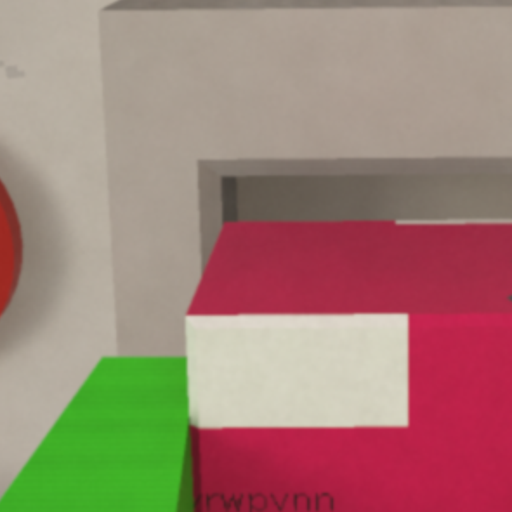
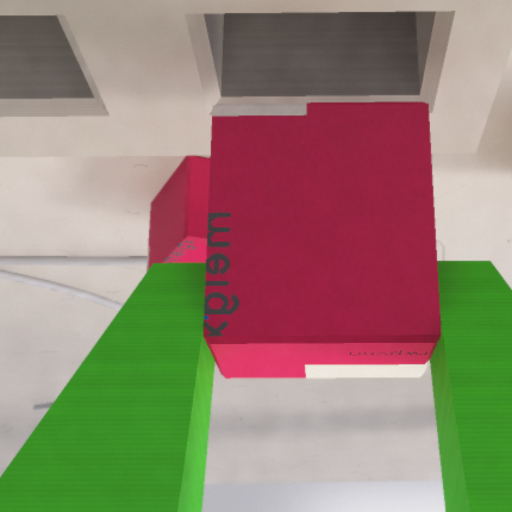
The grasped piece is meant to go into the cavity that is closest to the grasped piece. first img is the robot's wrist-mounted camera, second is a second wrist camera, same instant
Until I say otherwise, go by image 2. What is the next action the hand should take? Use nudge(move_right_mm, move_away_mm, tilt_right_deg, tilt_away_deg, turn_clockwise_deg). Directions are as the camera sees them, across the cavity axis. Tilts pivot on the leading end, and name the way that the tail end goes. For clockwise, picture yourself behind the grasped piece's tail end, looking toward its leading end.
nudge(0.0, 0.0, 0, 0, 0)
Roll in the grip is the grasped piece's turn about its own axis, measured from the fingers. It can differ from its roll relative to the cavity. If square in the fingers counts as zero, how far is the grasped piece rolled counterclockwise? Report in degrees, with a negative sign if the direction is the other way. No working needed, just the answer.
0.0
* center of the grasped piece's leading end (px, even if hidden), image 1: (376, 324)
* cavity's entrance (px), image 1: (376, 293)
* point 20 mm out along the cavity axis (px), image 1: (377, 356)
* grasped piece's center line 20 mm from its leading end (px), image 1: (377, 397)
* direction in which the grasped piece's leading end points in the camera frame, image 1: [0.01, -0.27, 0.96]
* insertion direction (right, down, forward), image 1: [0.01, -0.27, 0.96]
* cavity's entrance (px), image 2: (320, 68)
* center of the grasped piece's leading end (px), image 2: (320, 135)
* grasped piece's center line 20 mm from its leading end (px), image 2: (321, 276)
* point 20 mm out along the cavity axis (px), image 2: (321, 200)
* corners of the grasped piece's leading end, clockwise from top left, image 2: (219, 103), (421, 101), (409, 163), (232, 165)
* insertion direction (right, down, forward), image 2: [0.00, -0.93, 0.37]
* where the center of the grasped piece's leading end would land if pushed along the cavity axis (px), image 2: (320, 68)
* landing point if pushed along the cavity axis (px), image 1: (376, 293)
